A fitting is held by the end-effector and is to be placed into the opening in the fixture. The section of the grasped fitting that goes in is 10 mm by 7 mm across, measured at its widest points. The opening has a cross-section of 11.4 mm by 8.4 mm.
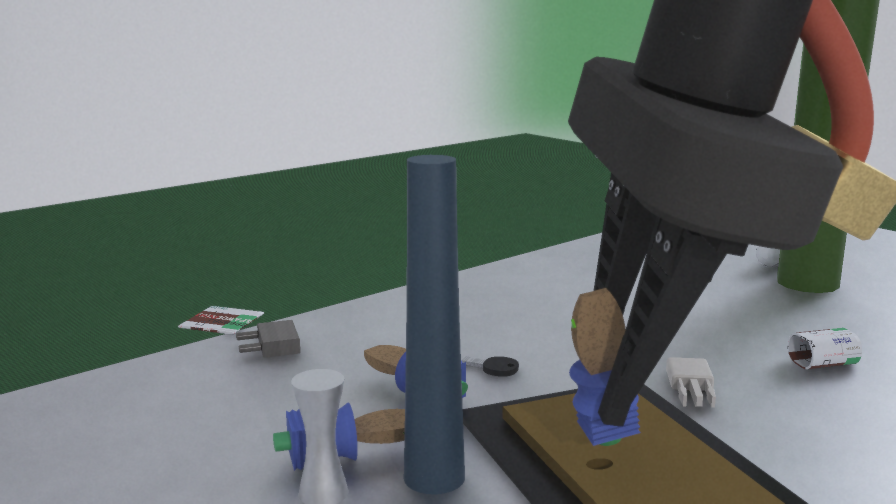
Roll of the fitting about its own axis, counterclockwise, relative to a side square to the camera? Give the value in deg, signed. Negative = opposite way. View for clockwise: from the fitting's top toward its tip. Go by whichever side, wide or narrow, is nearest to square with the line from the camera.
18

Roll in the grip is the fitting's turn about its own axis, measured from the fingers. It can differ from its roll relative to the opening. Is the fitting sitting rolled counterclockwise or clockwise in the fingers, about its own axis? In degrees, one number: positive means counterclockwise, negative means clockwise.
6

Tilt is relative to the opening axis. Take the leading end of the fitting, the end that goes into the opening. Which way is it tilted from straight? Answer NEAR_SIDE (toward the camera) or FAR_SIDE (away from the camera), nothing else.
FAR_SIDE

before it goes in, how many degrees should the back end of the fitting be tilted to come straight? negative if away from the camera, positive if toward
-8°

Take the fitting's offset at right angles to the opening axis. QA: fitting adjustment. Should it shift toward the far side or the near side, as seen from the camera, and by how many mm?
Far side, 2.3 mm

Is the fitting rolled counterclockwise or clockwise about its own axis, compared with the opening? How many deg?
9 degrees clockwise

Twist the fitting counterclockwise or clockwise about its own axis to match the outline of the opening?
counterclockwise

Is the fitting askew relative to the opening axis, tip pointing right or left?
right

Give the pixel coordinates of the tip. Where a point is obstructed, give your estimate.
(609, 440)

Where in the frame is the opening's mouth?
(599, 463)

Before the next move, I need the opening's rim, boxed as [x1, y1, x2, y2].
[586, 458, 612, 469]

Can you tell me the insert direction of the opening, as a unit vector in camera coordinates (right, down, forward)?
[0.00, 0.96, 0.29]

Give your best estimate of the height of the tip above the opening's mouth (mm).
12.2

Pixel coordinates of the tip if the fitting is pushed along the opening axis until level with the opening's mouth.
(608, 467)
